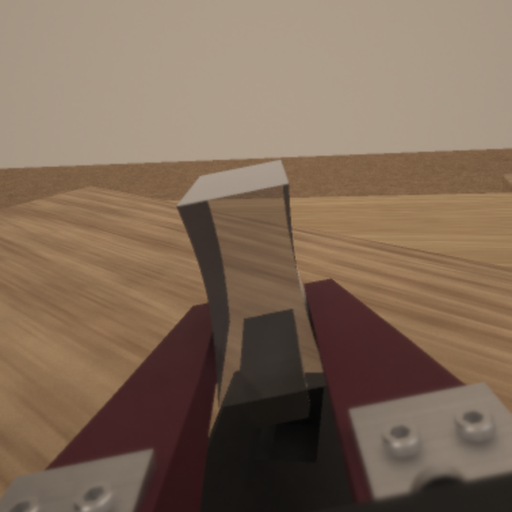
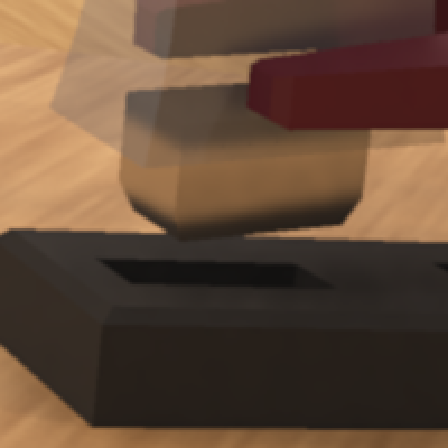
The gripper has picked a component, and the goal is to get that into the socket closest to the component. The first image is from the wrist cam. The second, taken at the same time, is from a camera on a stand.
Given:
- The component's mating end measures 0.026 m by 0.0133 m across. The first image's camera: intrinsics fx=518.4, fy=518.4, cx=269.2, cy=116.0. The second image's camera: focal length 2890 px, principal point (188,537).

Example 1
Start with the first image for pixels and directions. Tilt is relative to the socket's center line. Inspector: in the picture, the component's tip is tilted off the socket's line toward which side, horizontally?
Right

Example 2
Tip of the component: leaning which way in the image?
Right

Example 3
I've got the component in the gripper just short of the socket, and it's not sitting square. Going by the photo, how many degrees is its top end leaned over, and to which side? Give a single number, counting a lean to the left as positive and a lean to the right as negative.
7°

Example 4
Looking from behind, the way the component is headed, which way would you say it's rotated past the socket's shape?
Counterclockwise.

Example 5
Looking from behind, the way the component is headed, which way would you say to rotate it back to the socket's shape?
Clockwise.

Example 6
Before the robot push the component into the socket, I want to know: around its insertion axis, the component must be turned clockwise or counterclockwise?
Clockwise

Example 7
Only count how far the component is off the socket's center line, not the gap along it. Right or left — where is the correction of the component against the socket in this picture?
Right

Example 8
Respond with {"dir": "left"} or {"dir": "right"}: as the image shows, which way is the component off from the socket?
{"dir": "left"}

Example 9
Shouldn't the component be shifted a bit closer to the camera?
No

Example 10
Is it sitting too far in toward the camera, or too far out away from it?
Too far in toward the camera

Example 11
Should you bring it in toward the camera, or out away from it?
Out away from it

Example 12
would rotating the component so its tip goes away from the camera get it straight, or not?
yes

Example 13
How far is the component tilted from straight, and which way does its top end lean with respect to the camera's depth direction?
4 degrees, top end away from the camera

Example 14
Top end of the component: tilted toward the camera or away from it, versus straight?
Away
